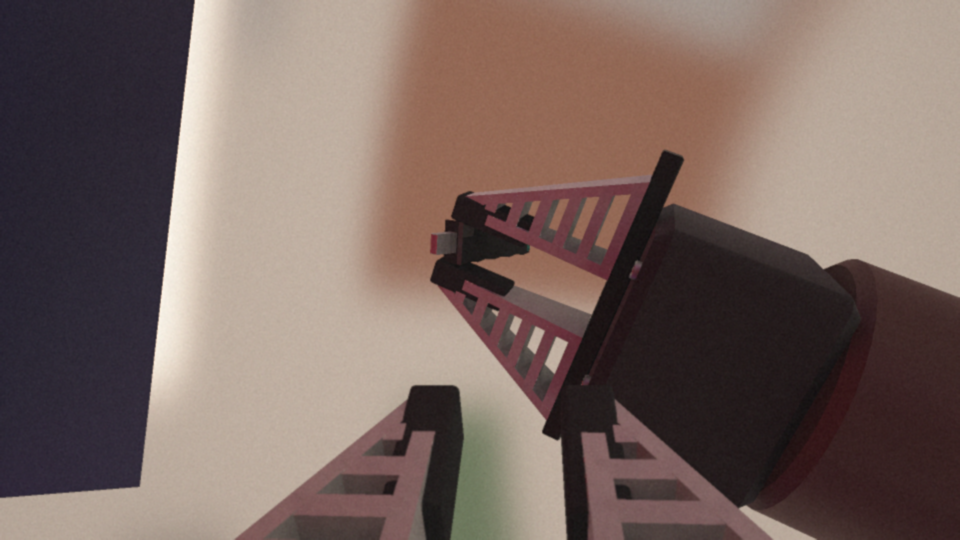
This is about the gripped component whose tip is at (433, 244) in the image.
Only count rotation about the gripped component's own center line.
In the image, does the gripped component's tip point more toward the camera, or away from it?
toward
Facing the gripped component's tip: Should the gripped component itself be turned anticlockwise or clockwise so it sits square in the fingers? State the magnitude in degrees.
clockwise, 17°
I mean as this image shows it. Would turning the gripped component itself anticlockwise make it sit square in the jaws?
no
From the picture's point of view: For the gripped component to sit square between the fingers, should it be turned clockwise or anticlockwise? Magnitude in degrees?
clockwise, 17°
